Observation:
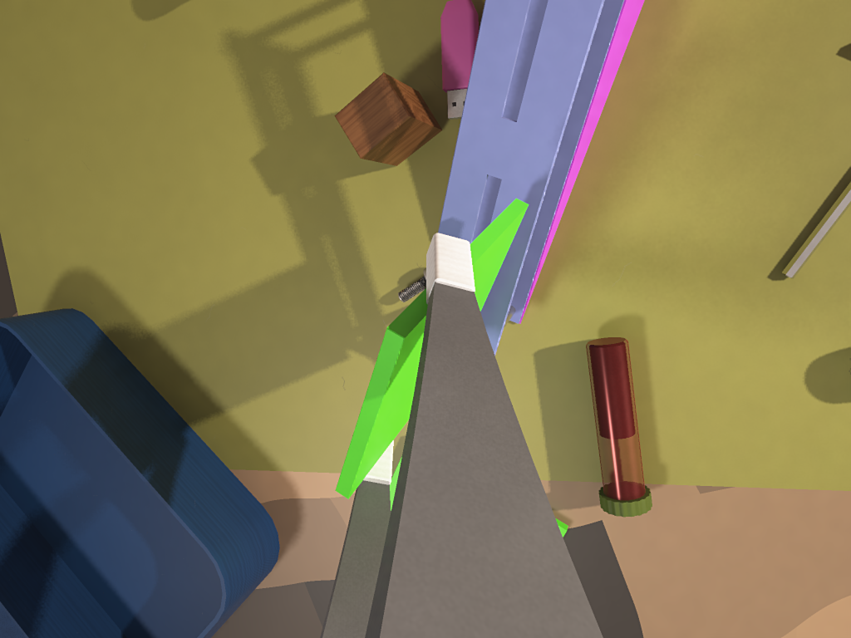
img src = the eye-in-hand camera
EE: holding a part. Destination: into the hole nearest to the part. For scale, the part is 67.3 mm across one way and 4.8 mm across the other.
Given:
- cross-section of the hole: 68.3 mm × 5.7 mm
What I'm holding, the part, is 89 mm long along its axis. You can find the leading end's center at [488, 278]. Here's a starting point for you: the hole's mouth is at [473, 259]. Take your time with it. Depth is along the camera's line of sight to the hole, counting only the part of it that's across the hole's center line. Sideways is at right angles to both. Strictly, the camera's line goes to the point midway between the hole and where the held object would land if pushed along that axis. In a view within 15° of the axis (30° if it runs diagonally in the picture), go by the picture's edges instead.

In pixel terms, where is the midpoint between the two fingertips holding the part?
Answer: [408, 352]
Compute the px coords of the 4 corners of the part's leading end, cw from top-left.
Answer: [516, 198], [528, 204], [466, 344], [456, 338]
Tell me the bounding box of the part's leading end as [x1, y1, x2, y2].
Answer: [456, 198, 528, 344]
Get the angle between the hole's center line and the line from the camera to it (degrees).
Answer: 31 degrees
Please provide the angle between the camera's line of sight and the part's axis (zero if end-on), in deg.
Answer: 34 degrees
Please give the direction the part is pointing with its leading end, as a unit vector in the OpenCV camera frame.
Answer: [0.45, -0.49, 0.75]
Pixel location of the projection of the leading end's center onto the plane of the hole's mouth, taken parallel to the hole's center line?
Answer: [496, 270]
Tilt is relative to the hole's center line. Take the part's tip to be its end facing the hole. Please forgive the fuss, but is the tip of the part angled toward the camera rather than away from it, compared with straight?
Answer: Yes
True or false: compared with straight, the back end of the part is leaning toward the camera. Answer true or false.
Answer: false
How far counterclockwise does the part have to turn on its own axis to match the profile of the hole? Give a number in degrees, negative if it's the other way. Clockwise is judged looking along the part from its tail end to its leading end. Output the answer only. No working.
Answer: 8
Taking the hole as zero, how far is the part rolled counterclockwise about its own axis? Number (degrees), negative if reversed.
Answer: -8
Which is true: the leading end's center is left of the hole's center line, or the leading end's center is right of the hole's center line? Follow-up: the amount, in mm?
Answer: right, 9 mm
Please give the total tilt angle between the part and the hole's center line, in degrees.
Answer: 3 degrees
